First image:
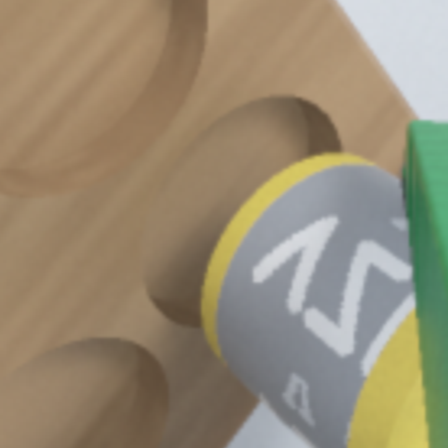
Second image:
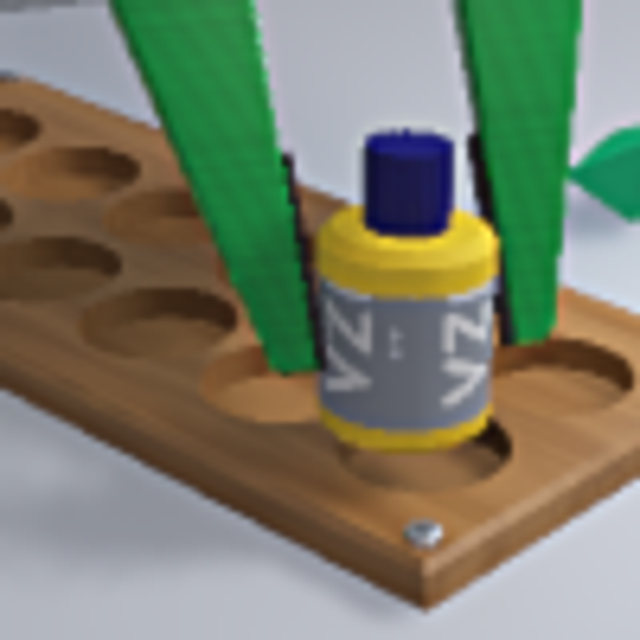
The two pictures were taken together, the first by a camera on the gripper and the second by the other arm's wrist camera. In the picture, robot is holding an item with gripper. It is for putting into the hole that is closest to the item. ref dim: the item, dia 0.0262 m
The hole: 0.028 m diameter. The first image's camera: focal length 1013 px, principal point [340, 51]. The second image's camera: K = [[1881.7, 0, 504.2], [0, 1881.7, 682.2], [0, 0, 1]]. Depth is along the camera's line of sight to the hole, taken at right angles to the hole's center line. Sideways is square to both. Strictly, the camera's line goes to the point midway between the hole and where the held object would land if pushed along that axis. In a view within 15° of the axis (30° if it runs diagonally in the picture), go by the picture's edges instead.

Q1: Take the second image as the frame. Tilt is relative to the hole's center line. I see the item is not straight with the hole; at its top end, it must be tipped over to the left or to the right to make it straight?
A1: It must be tipped to the left.

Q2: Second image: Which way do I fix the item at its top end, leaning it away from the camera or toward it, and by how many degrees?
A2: Toward the camera, 5°

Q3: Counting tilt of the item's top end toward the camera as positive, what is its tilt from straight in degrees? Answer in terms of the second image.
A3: -5°

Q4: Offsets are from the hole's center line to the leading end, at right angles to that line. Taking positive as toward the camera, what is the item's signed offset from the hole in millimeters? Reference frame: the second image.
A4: +3 mm

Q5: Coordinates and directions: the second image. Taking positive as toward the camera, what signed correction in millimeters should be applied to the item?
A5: -3 mm

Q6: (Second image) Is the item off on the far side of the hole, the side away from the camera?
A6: No

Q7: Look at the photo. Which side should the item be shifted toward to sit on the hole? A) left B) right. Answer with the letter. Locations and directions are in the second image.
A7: B

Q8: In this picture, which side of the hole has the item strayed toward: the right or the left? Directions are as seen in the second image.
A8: It has strayed toward the left.

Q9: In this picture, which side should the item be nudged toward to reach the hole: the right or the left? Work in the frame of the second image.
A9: It should be nudged toward the right.
